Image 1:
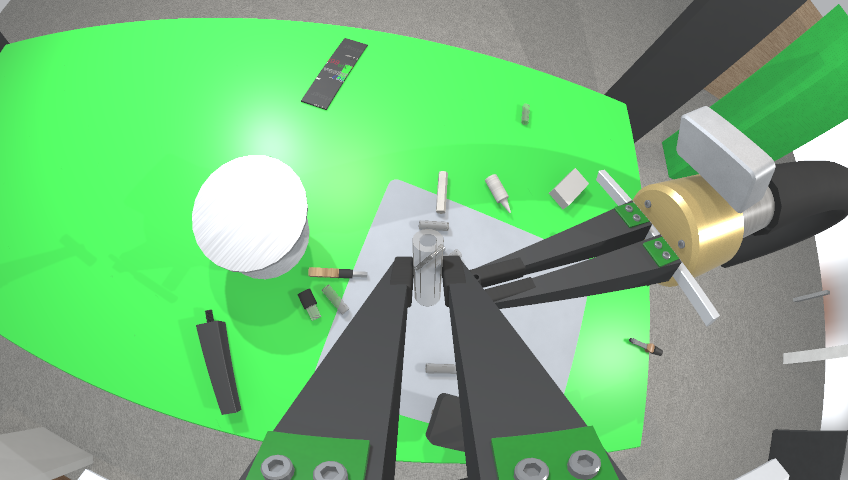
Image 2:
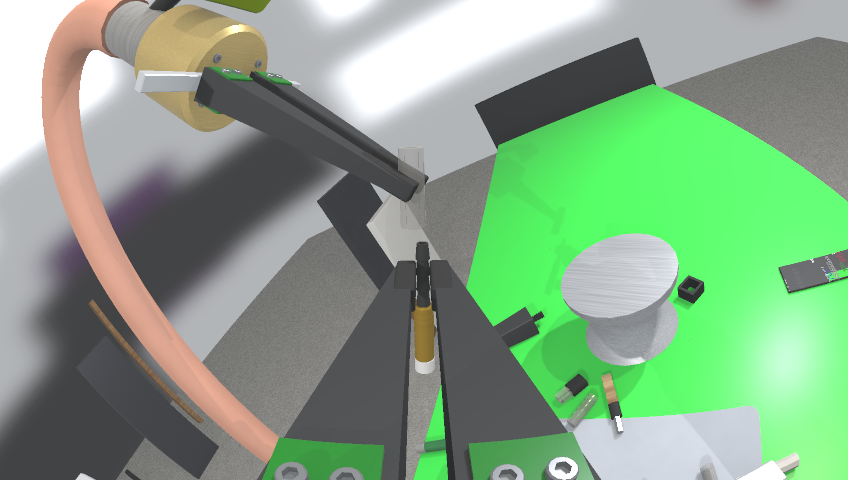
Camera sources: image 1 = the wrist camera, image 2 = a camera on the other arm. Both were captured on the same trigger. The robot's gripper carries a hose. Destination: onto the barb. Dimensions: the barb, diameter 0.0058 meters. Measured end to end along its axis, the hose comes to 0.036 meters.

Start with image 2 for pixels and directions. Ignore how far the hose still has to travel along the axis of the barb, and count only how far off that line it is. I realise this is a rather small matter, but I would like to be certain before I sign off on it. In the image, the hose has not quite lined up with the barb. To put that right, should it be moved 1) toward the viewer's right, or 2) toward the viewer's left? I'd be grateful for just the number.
1
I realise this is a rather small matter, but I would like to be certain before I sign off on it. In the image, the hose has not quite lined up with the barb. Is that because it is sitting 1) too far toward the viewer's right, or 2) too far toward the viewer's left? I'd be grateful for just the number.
2
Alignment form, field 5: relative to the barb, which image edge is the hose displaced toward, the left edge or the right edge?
Left edge
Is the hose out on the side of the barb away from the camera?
Yes
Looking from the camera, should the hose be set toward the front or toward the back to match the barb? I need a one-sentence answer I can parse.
It should be set toward the front.
